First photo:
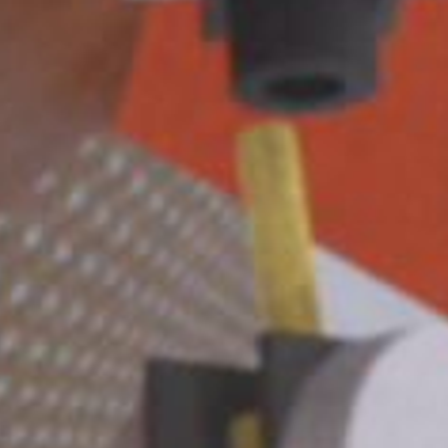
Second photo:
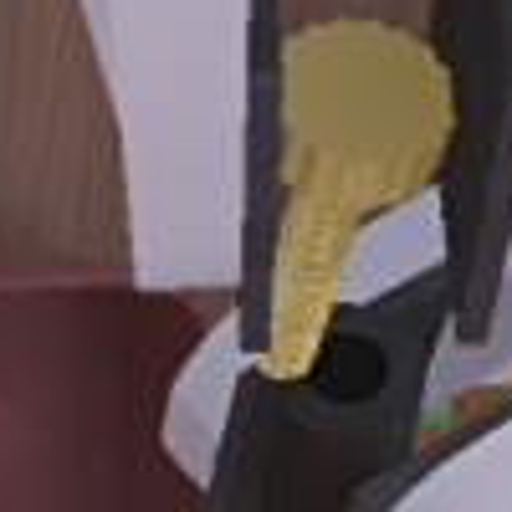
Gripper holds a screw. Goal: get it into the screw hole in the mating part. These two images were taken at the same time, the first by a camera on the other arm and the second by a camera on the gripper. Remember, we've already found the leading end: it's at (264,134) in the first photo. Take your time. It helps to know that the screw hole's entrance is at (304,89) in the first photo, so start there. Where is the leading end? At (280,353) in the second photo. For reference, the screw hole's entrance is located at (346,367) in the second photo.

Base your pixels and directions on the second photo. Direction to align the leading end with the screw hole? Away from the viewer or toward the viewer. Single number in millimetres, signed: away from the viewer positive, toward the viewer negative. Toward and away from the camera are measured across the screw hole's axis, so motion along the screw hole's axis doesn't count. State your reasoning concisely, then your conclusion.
The second photo: leading end at (280,353), screw hole at (346,367)
The first photo: leading end at (264,134), screw hole at (304,89)
Let g be the gap along the axis, d the offset away from the second photo's camera, and s the offset to the right in the second photo
s ≈ -4.1 mm
In the second photo it looks 0.5 mm out along the axis: 0.56 g + 0.83 d + 0.03 s = 0.5
In the first photo it looks 2.8 mm out along the axis: 0.94 g - 0.27 d - 0.22 s = 2.8
Solving: g = 1.9 mm, d = -0.5 mm
=> +0.5
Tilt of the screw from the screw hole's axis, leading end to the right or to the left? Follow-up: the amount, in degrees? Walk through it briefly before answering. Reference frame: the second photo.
Leading end at (280,353)
20 mm back along its center line: (350,130)
If it were straight, that would be at (293,130)
The difference has a component of 57.2 px to the right
At about 19.73 px/mm, that's 57.2 / 19.73 = 2.9 mm
Its rear end leans asin(2.9 / 20) = 8° that way, so its leading end points to the left
=> left, 8°
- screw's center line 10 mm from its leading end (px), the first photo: (285,274)
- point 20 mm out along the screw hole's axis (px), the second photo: (371,151)
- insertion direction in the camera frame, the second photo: [0.06, 0.46, 0.89]
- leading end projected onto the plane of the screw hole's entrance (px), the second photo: (279,370)
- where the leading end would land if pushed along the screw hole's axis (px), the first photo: (262,108)
